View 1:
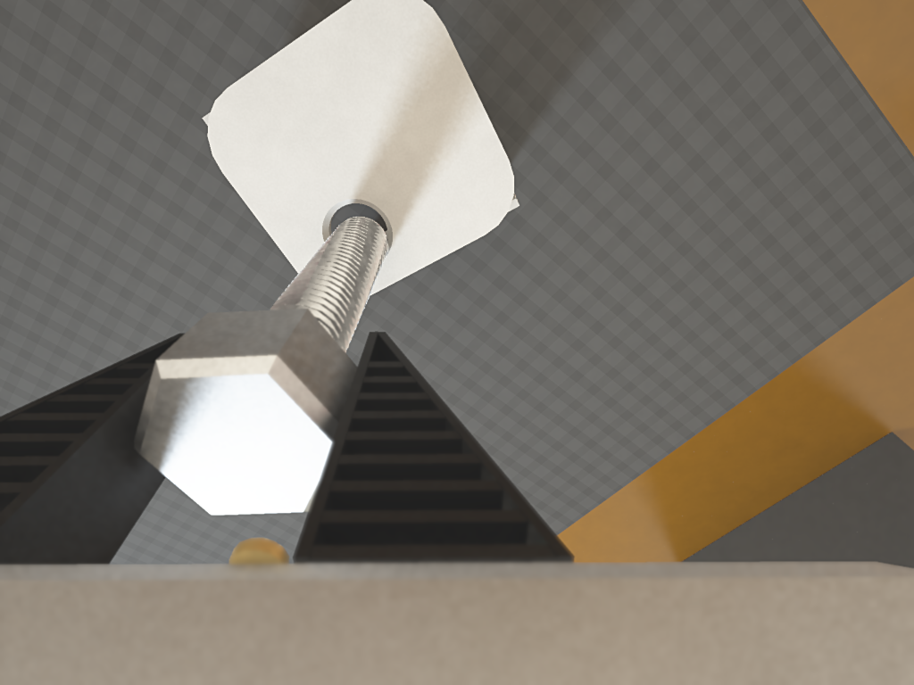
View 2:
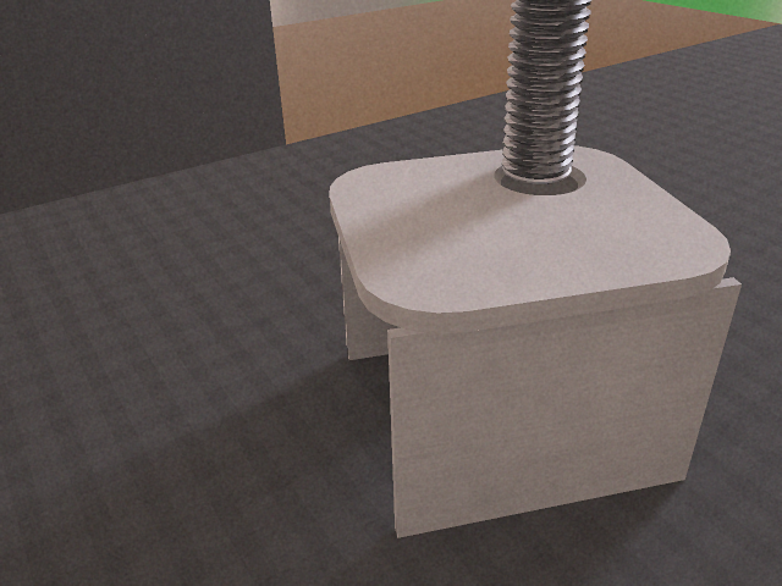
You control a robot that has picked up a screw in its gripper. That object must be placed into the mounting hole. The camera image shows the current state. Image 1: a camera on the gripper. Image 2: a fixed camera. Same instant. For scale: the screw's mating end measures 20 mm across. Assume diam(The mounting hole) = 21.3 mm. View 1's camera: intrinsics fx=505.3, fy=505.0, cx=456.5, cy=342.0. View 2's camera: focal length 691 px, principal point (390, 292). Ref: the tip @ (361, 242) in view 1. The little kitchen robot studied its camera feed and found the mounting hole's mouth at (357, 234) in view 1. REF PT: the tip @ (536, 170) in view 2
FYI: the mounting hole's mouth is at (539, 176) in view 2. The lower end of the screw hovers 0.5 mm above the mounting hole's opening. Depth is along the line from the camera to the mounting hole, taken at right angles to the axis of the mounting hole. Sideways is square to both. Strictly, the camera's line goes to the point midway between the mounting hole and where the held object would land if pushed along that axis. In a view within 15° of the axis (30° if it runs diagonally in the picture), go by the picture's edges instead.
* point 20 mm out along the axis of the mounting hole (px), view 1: (346, 253)
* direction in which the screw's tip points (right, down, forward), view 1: [0.00, -0.46, 0.89]
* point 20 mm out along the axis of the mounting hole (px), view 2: (546, 105)
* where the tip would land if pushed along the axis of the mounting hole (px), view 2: (536, 172)
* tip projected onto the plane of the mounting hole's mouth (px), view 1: (362, 242)
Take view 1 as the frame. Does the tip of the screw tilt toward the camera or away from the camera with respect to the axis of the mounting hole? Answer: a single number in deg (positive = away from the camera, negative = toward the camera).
2
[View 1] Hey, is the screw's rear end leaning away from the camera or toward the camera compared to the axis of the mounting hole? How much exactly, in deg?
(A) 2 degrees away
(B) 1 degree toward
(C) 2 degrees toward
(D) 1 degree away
C
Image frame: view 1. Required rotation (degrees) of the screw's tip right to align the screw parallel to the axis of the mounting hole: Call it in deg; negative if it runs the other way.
-1
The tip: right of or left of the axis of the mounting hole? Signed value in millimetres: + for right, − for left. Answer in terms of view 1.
3
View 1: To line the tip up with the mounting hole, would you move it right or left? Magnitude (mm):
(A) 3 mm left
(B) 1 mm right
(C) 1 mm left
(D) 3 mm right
A
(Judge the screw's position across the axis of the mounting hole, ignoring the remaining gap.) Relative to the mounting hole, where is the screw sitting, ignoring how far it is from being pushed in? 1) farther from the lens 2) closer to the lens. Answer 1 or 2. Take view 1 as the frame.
1
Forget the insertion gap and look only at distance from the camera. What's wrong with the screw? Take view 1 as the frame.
Too far from the camera.
